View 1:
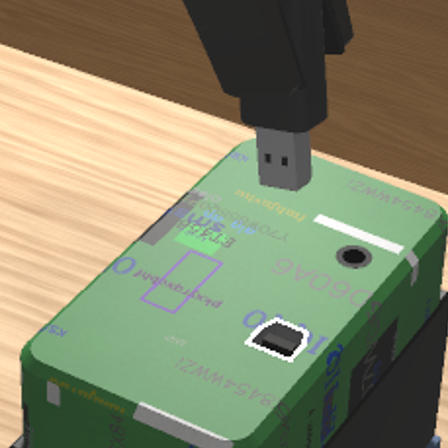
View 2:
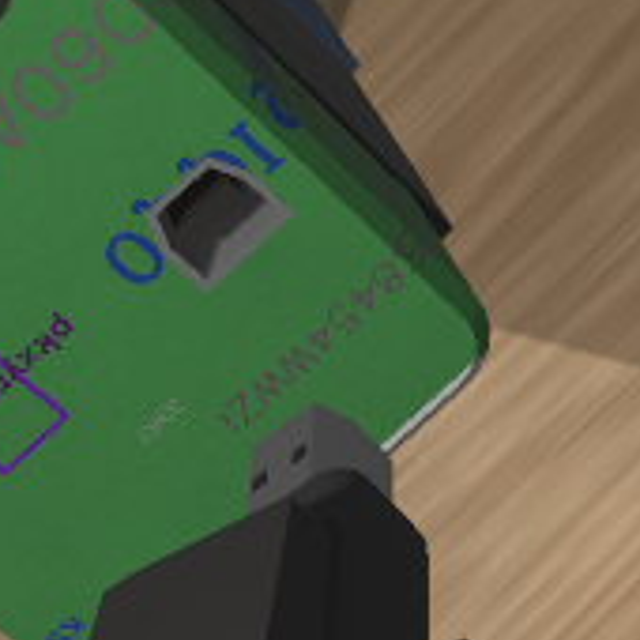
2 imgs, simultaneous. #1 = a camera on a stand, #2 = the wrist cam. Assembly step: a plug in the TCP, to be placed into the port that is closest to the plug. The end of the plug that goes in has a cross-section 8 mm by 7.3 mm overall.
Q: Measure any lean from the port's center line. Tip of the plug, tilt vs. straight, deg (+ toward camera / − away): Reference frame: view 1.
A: 14°
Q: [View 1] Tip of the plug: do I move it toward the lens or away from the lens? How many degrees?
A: Away from the lens, 14°
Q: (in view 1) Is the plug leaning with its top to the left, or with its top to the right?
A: Top to the left
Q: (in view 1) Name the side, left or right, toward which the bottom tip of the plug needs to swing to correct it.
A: left
